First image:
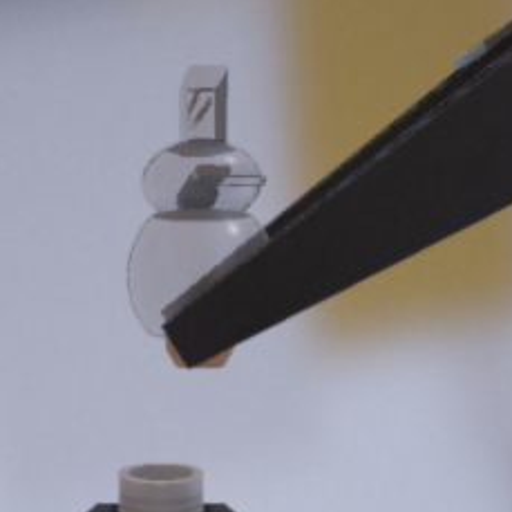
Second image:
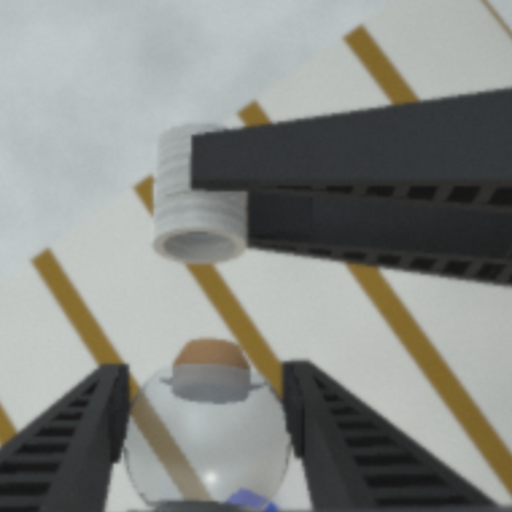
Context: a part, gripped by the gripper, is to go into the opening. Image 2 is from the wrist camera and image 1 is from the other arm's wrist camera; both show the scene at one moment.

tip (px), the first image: (199, 366)
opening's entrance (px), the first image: (160, 472)
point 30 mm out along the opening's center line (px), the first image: (160, 337)
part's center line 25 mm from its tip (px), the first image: (200, 244)
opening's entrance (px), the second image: (199, 246)
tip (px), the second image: (212, 346)
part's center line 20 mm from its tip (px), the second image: (206, 450)
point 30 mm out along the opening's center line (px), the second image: (197, 387)
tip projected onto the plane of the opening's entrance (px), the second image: (214, 230)
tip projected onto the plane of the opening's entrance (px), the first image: (198, 475)
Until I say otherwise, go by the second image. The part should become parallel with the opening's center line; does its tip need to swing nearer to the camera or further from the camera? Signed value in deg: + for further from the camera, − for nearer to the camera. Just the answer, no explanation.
+0.2
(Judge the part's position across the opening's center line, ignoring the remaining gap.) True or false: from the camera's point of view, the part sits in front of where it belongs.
True
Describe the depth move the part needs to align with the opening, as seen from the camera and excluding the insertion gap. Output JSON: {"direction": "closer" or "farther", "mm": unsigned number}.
{"direction": "farther", "mm": 8}
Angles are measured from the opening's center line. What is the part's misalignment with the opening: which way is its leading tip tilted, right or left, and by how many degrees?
Right, 2.7 degrees
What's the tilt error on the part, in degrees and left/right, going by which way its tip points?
2.7° right
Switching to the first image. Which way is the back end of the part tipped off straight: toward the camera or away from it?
The back end is tipped away from the camera.
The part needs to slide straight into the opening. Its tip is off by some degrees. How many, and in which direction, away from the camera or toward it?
2.7 degrees, toward the camera.
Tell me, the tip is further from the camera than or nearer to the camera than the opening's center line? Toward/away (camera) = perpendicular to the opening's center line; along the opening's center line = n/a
nearer
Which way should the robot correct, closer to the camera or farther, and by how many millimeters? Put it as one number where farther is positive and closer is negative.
+3 mm
